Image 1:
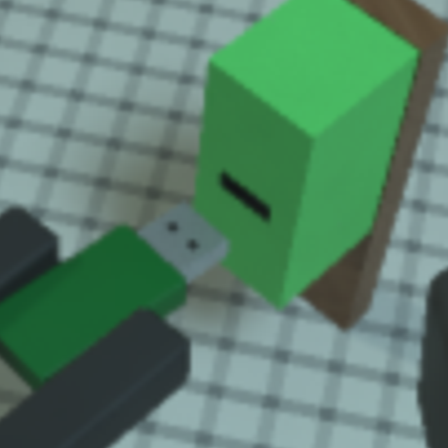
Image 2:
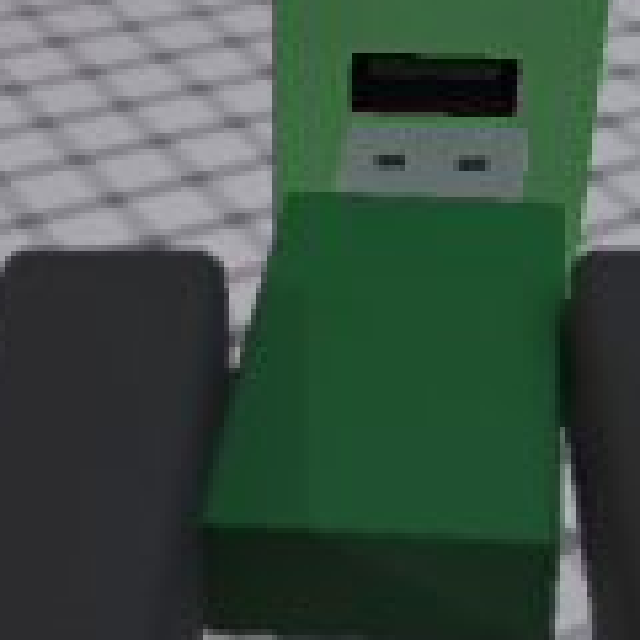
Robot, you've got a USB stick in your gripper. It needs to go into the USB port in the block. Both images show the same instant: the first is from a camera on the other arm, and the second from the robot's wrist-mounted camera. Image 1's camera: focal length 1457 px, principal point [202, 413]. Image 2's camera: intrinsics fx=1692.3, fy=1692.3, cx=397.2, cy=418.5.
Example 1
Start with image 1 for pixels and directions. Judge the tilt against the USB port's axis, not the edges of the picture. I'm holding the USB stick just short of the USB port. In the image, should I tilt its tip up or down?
Up

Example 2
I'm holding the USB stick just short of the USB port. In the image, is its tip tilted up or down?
Down

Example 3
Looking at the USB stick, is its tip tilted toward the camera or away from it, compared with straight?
toward

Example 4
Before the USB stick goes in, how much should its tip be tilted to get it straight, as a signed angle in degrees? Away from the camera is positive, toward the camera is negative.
+2°
